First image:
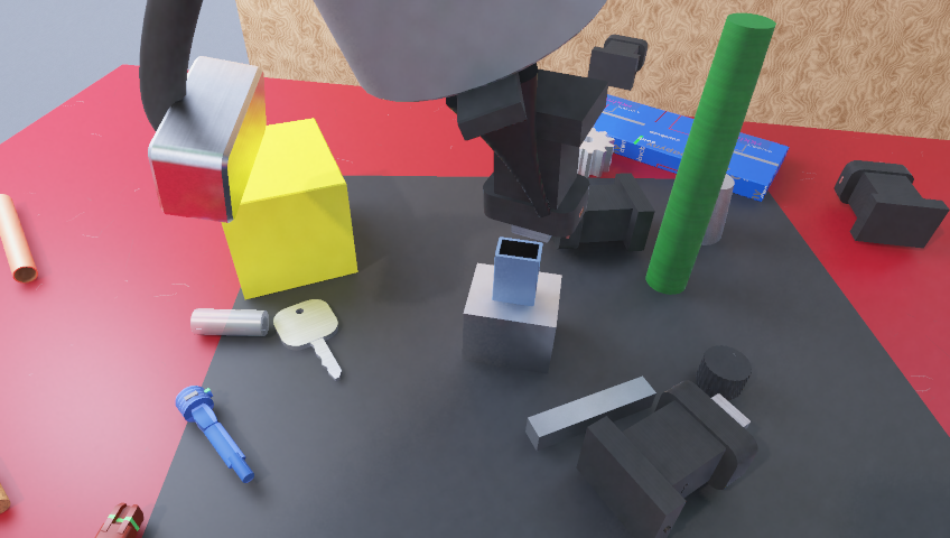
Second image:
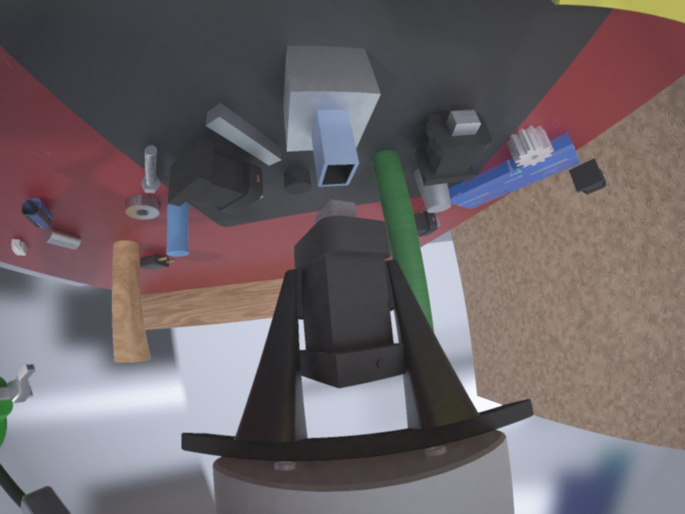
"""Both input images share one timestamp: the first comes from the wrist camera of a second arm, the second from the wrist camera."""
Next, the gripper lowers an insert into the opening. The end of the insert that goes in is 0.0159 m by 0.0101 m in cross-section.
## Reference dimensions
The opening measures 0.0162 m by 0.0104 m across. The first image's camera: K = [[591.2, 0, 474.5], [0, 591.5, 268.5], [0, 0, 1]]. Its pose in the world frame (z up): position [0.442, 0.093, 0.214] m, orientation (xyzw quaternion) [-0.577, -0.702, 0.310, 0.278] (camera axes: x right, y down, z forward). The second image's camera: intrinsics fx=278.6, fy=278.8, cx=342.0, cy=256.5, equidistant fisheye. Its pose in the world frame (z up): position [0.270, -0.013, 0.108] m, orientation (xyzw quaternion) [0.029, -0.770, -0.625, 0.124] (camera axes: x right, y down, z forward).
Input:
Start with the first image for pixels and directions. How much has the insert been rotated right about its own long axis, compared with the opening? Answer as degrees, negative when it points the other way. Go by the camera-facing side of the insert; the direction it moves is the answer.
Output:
-16

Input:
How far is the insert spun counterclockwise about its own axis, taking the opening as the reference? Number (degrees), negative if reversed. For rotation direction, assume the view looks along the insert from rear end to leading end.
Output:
-16

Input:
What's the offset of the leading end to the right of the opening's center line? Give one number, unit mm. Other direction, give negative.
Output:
5

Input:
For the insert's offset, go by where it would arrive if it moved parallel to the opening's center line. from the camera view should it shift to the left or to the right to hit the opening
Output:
to the left

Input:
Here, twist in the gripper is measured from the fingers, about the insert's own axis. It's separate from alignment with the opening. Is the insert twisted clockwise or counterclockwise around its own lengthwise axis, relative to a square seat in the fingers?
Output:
clockwise

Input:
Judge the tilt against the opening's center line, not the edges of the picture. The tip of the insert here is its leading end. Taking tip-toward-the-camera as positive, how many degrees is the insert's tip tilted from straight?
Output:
-4 degrees

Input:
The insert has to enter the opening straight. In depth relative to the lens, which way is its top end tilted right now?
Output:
Toward the lens

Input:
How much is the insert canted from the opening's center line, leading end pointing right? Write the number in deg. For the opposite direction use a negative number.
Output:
4

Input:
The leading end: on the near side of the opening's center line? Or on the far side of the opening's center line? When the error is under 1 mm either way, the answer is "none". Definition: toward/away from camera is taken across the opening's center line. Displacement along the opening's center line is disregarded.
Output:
near side

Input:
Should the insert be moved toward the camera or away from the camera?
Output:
away from the camera
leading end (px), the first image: [534, 230]
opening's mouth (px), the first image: [519, 249]
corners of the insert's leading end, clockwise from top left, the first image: [521, 219], [555, 228], [547, 242], [512, 232]
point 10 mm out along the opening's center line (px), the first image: [521, 230]
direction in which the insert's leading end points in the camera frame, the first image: [0.04, 0.71, 0.70]
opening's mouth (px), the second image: [337, 175]
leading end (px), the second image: [334, 209]
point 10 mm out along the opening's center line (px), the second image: [341, 198]
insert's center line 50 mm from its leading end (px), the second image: [346, 340]
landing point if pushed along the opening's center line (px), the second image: [329, 181]
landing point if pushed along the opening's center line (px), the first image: [531, 254]

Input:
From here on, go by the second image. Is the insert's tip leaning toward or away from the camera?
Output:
It's leaning away from the camera.

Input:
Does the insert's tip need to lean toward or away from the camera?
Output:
It needs to lean toward the camera.

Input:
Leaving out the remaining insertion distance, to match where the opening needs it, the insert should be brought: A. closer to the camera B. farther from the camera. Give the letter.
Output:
A

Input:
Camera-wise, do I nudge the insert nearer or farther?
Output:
nearer
